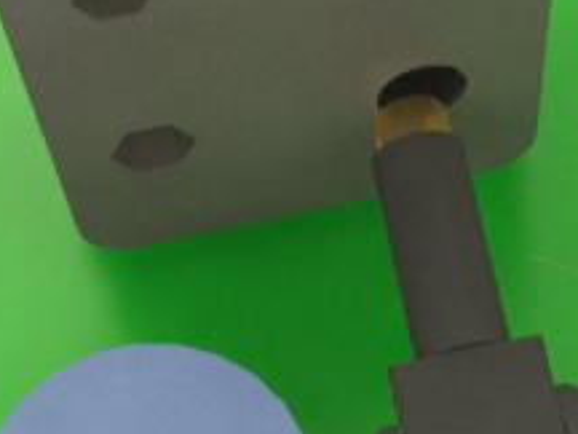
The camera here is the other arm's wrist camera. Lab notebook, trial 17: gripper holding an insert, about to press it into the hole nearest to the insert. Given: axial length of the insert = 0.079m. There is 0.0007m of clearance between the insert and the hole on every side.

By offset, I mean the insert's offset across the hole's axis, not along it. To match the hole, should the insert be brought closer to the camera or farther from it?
Closer

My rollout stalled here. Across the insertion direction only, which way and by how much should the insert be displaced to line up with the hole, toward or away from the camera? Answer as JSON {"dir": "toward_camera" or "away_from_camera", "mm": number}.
{"dir": "toward_camera", "mm": 4.2}

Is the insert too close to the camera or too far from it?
Too far

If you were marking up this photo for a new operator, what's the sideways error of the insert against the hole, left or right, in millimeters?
Left, 2.7 mm

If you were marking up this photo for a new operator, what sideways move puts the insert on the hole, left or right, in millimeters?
Right, 2.7 mm

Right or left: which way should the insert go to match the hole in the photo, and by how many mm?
Right, 2.7 mm

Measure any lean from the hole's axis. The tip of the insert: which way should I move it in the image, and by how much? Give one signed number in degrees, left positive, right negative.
2°

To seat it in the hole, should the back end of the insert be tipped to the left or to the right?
right

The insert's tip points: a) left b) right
b
